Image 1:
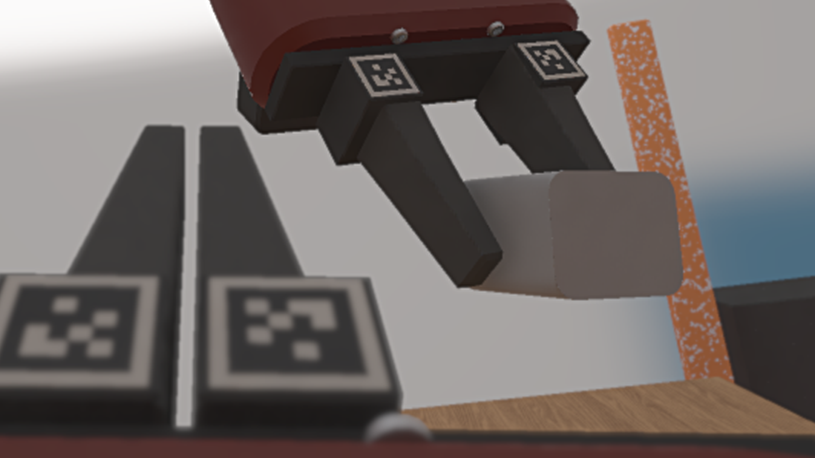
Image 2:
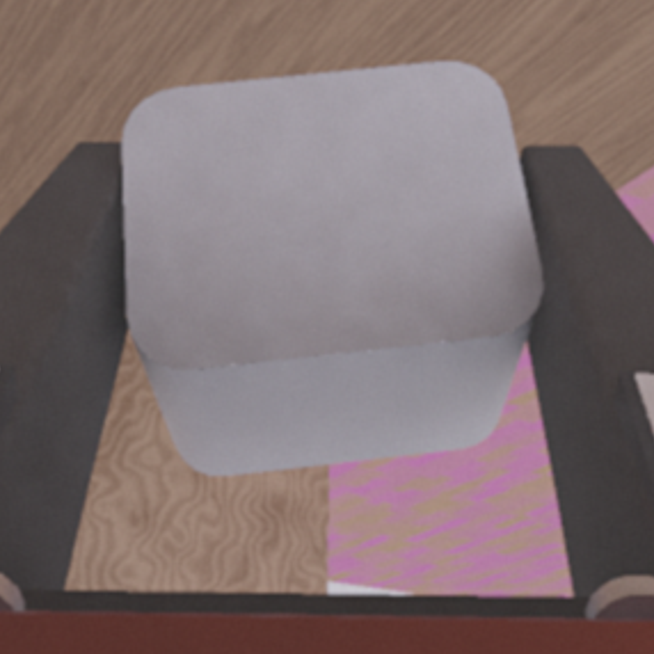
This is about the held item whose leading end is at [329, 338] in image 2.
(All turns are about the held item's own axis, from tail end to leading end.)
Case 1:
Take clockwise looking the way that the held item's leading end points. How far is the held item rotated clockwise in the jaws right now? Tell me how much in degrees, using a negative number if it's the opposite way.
-7
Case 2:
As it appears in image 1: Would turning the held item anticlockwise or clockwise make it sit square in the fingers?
Anticlockwise
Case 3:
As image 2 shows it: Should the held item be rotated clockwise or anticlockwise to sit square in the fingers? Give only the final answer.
Clockwise
